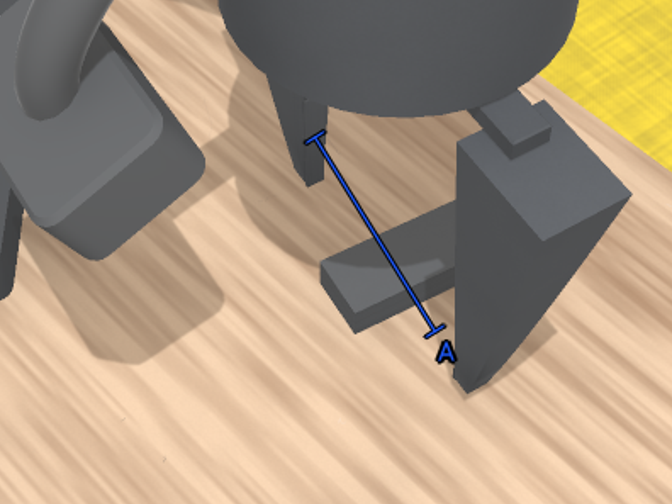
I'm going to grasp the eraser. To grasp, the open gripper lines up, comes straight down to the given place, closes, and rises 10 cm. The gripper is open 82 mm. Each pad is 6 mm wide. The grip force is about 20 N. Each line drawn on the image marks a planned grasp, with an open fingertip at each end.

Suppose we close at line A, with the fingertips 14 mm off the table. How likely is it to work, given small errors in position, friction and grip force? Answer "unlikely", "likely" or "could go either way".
unlikely
